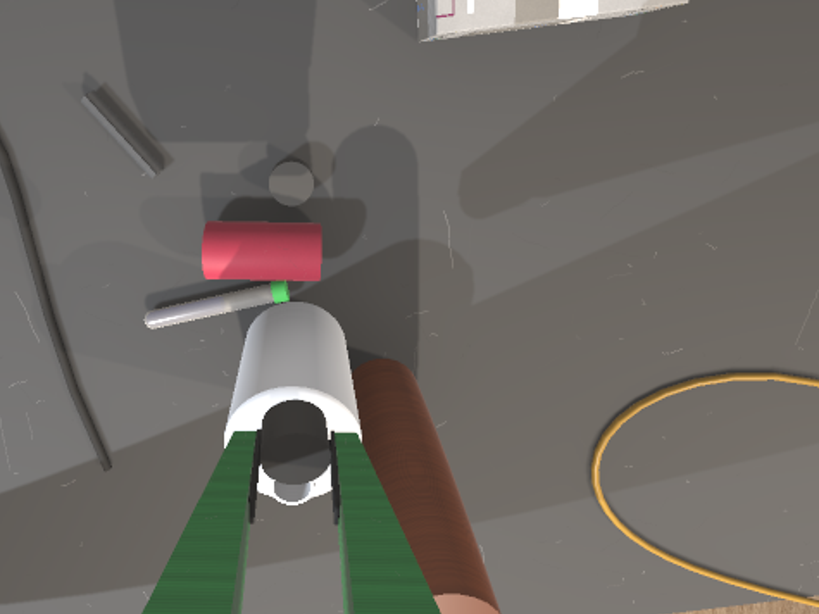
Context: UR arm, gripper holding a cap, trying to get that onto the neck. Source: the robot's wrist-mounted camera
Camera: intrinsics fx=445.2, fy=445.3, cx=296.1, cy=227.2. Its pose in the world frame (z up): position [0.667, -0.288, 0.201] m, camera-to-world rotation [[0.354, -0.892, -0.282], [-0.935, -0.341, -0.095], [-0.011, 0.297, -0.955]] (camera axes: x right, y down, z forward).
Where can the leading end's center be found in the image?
(293, 424)
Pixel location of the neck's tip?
(292, 487)
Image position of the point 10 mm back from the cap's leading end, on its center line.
(295, 452)
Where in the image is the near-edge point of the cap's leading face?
(294, 398)
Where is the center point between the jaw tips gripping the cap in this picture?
(295, 440)
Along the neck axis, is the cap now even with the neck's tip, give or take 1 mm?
No
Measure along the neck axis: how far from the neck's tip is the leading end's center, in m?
0.007 m
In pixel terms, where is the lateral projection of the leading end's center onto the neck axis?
(291, 505)
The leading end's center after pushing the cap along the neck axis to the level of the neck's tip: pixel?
(294, 408)
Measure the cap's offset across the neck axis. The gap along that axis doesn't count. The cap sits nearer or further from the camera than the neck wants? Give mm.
Nearer, 32 mm.
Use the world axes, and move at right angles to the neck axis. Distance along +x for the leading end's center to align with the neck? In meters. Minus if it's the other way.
-0.030
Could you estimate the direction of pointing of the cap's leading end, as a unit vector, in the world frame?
[0.06, 0.09, -0.99]
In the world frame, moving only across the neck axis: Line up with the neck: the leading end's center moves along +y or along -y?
-y
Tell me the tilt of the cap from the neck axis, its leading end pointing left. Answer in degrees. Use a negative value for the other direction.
3
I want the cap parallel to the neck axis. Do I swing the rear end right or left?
Left
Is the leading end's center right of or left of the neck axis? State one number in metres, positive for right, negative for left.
0.000
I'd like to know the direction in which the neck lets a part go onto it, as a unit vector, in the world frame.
[0.00, 0.00, -1.00]
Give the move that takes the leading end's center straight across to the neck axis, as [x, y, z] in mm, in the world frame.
[-29.9, -10.5, 0.0]
